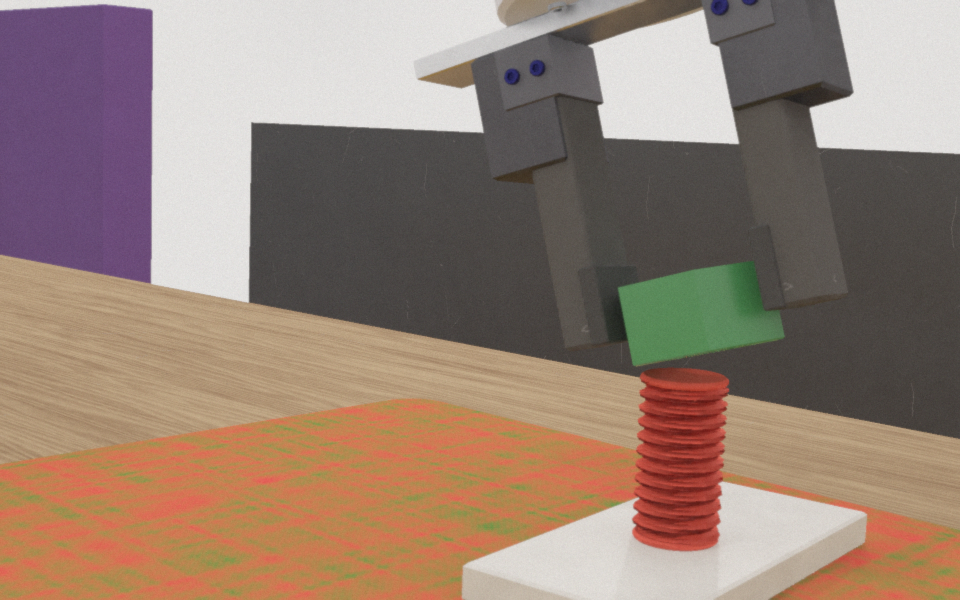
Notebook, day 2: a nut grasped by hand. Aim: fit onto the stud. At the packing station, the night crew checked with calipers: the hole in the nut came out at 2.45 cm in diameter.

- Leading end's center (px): (707, 352)
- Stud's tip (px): (684, 375)
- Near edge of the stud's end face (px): (684, 383)
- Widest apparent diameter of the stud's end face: 83 px
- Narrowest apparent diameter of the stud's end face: 15 px
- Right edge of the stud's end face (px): (726, 378)
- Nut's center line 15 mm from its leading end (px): (696, 296)
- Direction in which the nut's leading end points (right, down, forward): [0.18, 0.98, -0.08]
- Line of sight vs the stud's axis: 80°
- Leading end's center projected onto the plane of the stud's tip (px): (705, 378)
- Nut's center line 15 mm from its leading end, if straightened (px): (711, 295)
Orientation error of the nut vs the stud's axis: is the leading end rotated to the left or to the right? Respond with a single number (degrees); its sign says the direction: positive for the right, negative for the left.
15
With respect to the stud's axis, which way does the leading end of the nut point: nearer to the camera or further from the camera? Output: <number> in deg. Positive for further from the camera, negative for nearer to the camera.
-10
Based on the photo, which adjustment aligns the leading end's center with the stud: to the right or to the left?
Left
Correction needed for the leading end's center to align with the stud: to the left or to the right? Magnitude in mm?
5.5 mm left
